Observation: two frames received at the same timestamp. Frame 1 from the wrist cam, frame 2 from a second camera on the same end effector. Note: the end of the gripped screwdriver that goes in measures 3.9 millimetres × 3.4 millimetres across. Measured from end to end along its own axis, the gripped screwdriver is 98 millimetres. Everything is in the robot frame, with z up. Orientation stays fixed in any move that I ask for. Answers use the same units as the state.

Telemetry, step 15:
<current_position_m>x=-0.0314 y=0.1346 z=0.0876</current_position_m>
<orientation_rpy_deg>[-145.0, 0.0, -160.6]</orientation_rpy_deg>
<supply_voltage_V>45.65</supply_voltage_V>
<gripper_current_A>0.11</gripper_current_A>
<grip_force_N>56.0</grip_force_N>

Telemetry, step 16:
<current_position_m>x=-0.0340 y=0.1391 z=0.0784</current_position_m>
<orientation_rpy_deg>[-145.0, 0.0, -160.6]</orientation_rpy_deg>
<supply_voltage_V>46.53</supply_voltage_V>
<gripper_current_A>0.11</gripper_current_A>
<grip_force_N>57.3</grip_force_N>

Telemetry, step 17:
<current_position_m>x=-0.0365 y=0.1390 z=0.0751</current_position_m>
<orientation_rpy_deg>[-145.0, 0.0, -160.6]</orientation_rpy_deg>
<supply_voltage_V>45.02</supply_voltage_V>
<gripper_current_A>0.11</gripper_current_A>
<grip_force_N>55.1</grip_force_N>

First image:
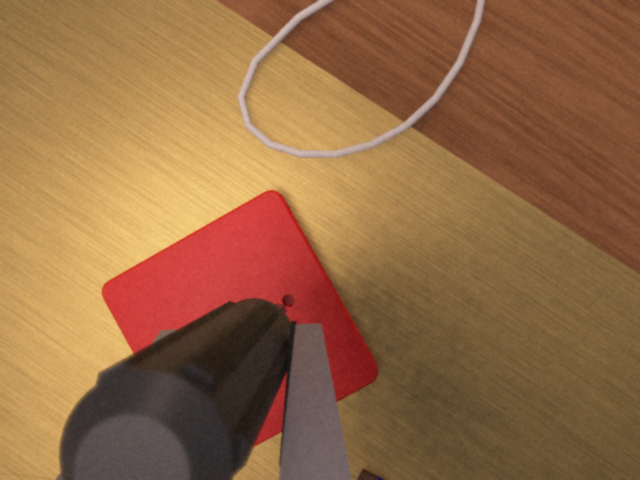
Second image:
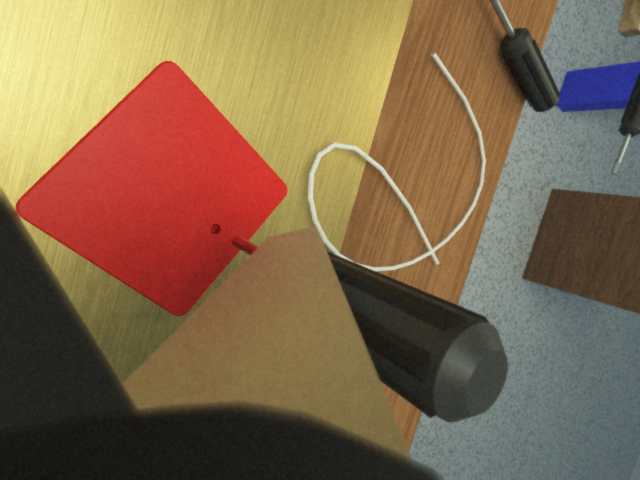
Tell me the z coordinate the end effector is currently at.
0.0751 m
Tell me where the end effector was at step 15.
x=-0.0314 y=0.1346 z=0.0876
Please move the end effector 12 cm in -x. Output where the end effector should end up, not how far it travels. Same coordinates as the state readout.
x=-0.1565 y=0.1390 z=0.0751
